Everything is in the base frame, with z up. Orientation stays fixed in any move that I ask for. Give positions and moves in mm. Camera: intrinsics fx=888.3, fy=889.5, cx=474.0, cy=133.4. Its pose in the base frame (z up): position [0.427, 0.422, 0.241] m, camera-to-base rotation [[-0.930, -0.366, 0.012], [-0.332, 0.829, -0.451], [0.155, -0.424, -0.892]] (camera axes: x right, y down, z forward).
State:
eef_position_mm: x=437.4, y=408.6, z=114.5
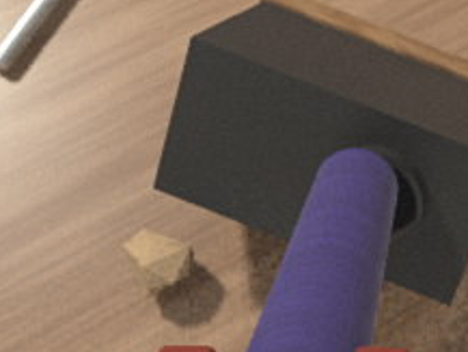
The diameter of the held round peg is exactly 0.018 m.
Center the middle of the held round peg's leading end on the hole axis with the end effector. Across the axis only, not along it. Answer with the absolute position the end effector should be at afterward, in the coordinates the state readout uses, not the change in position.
x=434.0, y=412.5, z=110.4
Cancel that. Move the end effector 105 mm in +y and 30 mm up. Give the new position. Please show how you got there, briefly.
Now at x=437.4, y=408.6, z=114.5
Move by x=0.0, y=105.0, z=30.0
x: 437.4 + 0.0 = 437.4
y: 408.6 + 105.0 = 513.6
z: 114.5 + 30.0 = 144.5
Answer: x=437.4, y=513.6, z=144.5
